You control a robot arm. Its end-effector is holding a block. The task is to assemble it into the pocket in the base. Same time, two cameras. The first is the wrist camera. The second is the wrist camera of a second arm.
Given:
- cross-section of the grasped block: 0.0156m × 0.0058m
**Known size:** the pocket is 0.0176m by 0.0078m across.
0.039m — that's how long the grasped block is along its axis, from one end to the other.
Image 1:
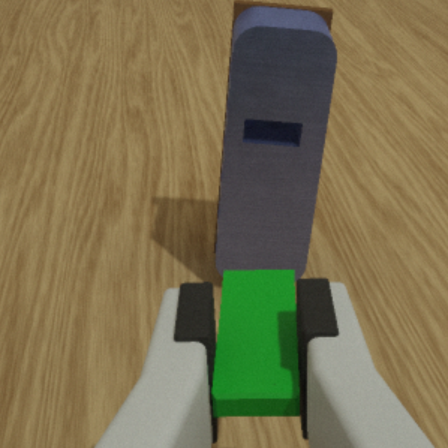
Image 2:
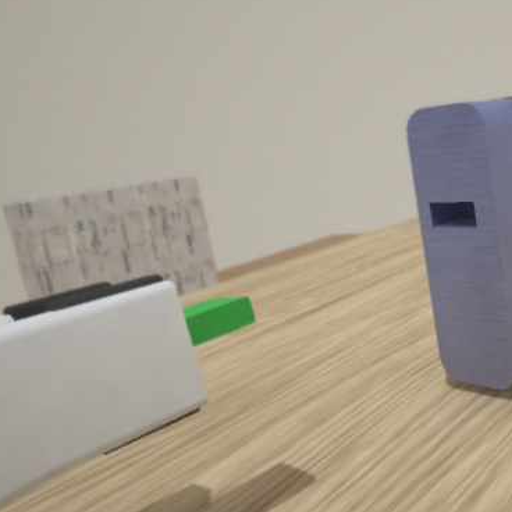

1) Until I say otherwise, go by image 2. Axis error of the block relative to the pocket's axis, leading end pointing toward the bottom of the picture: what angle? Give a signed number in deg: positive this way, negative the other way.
-1

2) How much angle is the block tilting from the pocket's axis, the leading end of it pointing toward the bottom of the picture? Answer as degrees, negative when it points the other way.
-1

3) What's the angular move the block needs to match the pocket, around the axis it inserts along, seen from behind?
7 degrees clockwise

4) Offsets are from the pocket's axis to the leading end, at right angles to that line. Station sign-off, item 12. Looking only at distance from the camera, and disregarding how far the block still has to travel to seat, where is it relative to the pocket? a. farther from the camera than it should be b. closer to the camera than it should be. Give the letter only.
a

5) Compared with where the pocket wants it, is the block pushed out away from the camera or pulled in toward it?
Pushed out
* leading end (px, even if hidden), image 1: (259, 278)
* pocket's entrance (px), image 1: (272, 133)
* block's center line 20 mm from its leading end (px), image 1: (257, 336)
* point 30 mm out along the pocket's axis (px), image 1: (277, 176)
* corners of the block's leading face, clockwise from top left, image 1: (227, 271), (290, 270), (290, 286), (228, 287)
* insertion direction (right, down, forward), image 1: [-0.02, -0.46, 0.89]
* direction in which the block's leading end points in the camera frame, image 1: [0.02, -0.48, 0.87]
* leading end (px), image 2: (236, 308)
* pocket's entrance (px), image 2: (452, 214)
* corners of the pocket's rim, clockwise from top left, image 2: (429, 202), (473, 201), (477, 227), (432, 227)
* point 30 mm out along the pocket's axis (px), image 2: (379, 237)
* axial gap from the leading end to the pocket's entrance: 0.0692 m
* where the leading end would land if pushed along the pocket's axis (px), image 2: (442, 237)
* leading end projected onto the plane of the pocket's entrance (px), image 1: (253, 152)
